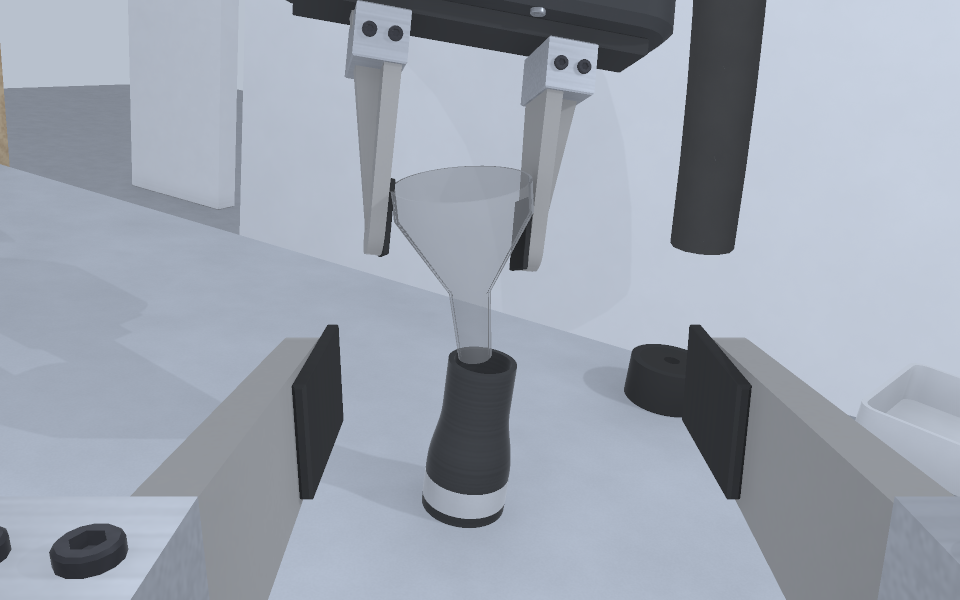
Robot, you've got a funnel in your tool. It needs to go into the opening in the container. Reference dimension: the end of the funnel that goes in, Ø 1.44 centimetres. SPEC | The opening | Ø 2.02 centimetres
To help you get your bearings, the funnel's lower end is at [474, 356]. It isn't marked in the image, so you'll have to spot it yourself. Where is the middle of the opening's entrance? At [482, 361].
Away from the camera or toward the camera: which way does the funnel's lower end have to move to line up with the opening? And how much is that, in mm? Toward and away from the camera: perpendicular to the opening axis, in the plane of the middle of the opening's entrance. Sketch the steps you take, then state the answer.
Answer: Tip at [474, 356], opening at [482, 361]
Gap along the axis ≈ 1.2 mm
Pushed straight in, it lands at [474, 359]
Its miss has a component of 0.3 px away from the camera
Scale that way ≈ 1.19 px/mm
Offset = 0.3 / 1.19 = 0.3 mm
=> Toward, 0.3 mm
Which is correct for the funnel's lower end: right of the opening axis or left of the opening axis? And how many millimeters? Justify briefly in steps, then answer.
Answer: Tip at [474, 356], opening at [482, 361]
Gap along the axis ≈ 1.2 mm
Pushed straight in, it lands at [474, 359]
Its miss has a component of 8.6 px left
Scale that way ≈ 2.86 px/mm
Offset = 8.6 / 2.86 = 3.0 mm
=> Left, 3.0 mm
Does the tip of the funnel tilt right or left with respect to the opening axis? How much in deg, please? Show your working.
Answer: Tip at [474, 356]
50 mm back along its center line: [464, 219]
If it were straight, that would be at [493, 218]
The difference has a component of 29.1 px left
At about 3.06 px/mm, that's 29.1 / 3.06 = 9.5 mm
Its rear end leans asin(9.5 / 50) = 11° that way, so its tip points right
=> Right, 11 deg
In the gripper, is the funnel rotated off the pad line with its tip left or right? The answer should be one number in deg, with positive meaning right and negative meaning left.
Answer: +14
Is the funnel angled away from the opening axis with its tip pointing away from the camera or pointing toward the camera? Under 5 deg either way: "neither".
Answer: neither
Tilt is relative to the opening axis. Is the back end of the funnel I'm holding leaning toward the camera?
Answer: Yes.
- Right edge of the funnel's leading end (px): [491, 355]
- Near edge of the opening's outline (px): [481, 373]
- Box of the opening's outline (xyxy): [454, 348, 511, 374]
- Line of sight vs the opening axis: 66 deg
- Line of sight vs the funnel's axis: 63 deg
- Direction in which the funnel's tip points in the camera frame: [0.07, 0.92, 0.39]
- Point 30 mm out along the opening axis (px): [494, 280]
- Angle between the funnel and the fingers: 26 deg
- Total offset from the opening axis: 3.0 mm
